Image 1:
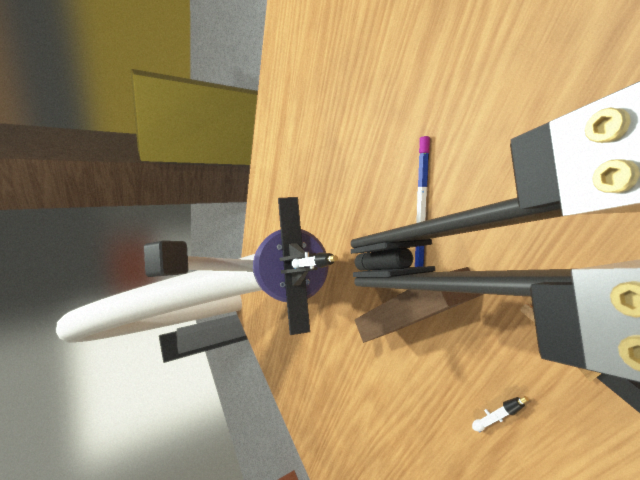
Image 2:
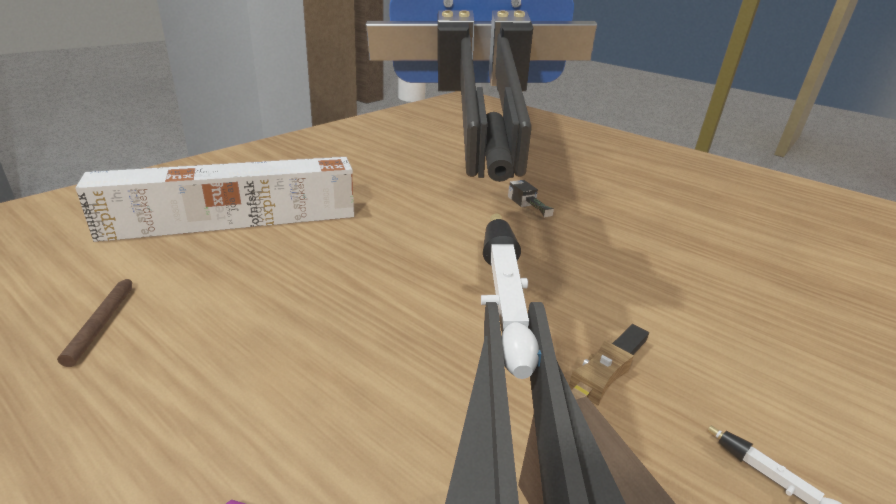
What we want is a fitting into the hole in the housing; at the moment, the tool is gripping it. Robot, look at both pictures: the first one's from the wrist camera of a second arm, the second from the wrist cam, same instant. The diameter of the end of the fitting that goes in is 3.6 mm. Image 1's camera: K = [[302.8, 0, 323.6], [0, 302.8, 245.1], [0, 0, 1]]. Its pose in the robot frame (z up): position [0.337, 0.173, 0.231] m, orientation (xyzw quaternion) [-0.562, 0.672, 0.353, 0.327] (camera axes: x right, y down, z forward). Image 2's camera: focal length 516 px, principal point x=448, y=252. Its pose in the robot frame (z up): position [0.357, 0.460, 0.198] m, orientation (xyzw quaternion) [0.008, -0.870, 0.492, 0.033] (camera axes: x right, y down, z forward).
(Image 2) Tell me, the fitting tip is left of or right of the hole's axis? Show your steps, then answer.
Tip at x=496, y=218, hole at x=500, y=170
Gap along the axis ≈ 28.9 mm
Pushed straight in, it lands at x=489, y=166
Its miss has a component of 10.3 px left
Scale that way ≈ 2.97 px/mm
Offset = 10.3 / 2.97 = 3.5 mm
=> Left
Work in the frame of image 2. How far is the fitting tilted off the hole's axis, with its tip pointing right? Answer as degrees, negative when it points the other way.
-2
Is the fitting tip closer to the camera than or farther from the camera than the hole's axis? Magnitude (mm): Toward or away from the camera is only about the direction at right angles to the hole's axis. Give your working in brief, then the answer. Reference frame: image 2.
Image 2: tip at x=496, y=218, hole at x=500, y=170
Image 1: tip at x=335, y=258, hole at x=362, y=262
Let g be the gap along the axis, d the offset away from image 2's camera, and s the offset to the right in image 2
s ≈ -3.5 mm
In image 2 it looks 13.6 mm out along the axis: 0.54 g + 0.84 d + 0.02 s = 13.6
In image 1 it looks 15.6 mm out along the axis: 0.49 g - 0.86 d + 0.16 s = 15.6
Solving: g = 28.9 mm, d = -2.3 mm
=> 2.3 mm closer
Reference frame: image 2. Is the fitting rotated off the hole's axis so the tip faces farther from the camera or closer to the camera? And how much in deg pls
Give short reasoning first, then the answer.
Tip at x=496, y=218
50 mm back along its center line: x=516, y=334
If it were straight, that would be at x=513, y=355
The difference has a component of 18.6 px closer to the camera
At about 2.87 px/mm, that's 18.6 / 2.87 = 6.5 mm
Its back end leans asin(6.5 / 50) = 7° that way, so its tip points farther from the camera
=> 7° farther
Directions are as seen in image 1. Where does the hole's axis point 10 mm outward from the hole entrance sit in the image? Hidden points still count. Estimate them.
x=353, y=262
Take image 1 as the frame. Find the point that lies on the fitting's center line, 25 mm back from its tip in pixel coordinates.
x=316, y=260
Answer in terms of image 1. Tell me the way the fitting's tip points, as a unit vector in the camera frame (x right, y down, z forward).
[0.49, -0.11, -0.87]
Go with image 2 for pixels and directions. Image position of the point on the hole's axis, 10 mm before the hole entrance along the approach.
x=503, y=187
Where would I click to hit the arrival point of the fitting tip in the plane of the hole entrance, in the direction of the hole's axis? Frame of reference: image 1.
x=358, y=254
